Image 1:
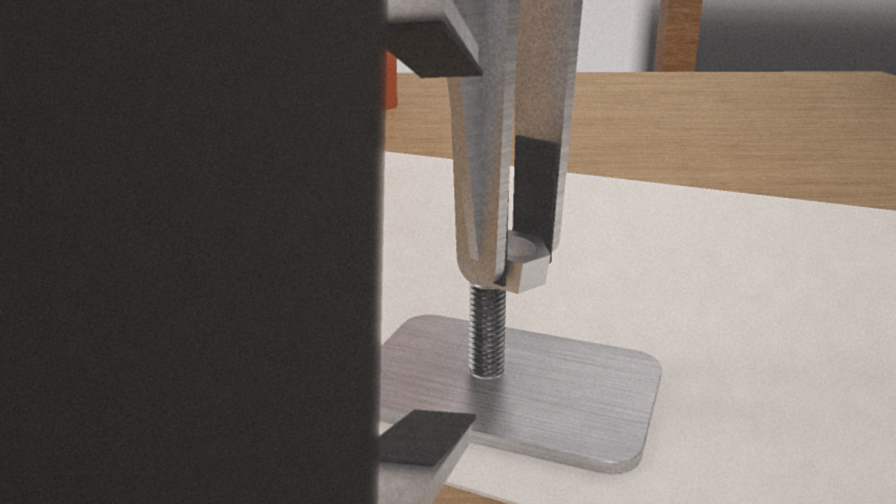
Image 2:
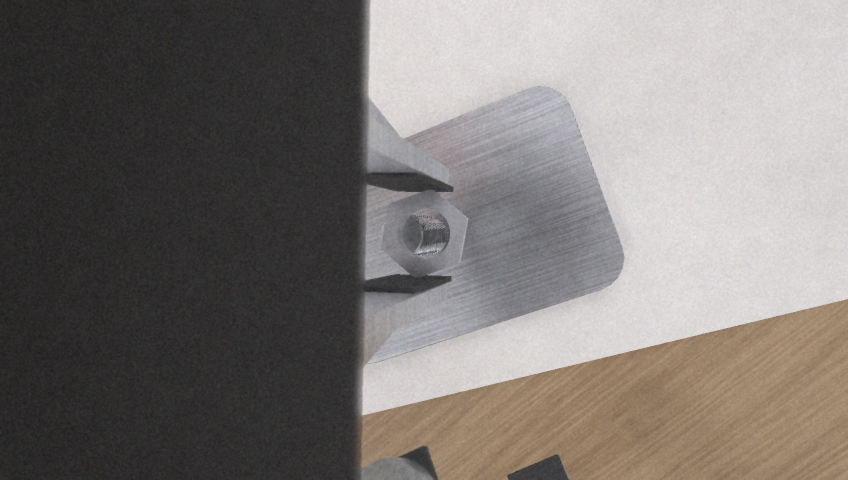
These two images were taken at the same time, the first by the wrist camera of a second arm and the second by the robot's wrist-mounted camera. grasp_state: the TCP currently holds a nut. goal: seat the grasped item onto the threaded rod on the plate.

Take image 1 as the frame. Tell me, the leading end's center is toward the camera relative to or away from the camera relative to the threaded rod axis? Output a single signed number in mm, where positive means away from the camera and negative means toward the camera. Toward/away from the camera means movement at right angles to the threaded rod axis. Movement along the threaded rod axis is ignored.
-4.3
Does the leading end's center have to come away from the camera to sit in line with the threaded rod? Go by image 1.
yes
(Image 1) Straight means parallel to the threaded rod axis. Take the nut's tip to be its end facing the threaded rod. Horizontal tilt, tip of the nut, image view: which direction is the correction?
Right
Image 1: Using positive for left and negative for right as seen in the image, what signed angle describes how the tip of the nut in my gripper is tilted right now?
6°
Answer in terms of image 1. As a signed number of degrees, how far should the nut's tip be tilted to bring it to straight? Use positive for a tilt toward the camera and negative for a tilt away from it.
+5°
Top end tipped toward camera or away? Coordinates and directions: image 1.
toward
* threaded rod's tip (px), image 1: (487, 279)
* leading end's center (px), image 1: (509, 275)
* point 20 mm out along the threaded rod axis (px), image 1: (488, 218)
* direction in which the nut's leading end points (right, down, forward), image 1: [-0.09, 0.88, 0.47]
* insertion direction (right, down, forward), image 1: [0.01, 0.93, 0.38]
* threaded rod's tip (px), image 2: (401, 235)
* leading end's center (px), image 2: (427, 233)
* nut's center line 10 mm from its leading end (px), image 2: (423, 233)
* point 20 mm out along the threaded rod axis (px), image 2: (378, 235)
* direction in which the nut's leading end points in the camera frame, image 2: [0.10, -0.01, 1.00]
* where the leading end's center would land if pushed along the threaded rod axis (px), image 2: (430, 233)
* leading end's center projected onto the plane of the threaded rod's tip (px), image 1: (509, 285)
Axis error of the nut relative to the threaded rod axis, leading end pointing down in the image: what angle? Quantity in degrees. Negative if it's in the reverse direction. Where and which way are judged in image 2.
0
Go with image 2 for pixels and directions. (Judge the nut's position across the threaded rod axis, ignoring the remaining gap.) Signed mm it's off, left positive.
-7.9 mm
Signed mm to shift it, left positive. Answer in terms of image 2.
7.9 mm
